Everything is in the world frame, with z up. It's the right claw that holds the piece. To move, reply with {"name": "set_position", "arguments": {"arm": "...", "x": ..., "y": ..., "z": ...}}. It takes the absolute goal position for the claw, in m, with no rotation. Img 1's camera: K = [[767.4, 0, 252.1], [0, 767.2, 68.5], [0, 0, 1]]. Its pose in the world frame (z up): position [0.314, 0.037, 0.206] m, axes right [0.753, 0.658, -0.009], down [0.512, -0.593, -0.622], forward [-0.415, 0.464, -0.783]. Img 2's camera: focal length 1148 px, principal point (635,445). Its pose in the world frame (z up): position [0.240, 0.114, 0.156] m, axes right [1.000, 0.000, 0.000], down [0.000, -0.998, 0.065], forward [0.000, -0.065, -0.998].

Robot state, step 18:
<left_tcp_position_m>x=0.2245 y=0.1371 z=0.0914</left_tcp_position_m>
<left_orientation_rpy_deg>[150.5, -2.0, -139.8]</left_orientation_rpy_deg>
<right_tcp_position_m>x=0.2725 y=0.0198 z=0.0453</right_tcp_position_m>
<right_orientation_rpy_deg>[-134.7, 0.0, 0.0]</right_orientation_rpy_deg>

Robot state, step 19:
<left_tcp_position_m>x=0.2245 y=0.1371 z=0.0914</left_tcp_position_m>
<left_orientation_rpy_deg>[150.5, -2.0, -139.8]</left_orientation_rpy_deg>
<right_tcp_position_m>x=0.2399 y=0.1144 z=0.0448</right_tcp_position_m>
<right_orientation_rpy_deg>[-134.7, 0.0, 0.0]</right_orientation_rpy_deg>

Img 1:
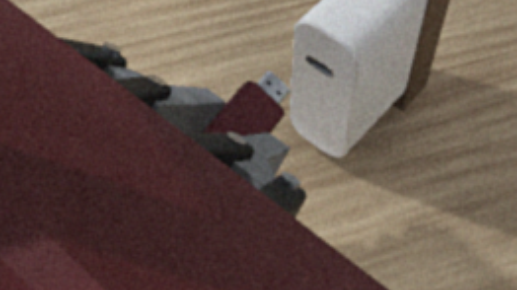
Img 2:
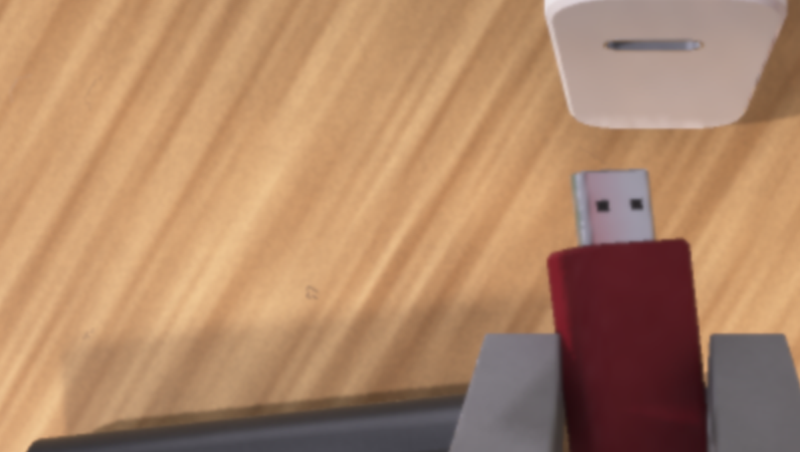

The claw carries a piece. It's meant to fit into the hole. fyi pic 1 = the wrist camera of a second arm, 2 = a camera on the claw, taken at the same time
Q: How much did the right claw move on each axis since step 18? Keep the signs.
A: x=-0.0326 y=0.0946 z=-0.0005
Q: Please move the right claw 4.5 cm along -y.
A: {"name": "set_position", "arguments": {"arm": "right", "x": 0.2399, "y": 0.0694, "z": 0.0448}}
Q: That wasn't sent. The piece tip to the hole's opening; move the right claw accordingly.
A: {"name": "set_position", "arguments": {"arm": "right", "x": 0.2441, "y": 0.1267, "z": 0.0427}}
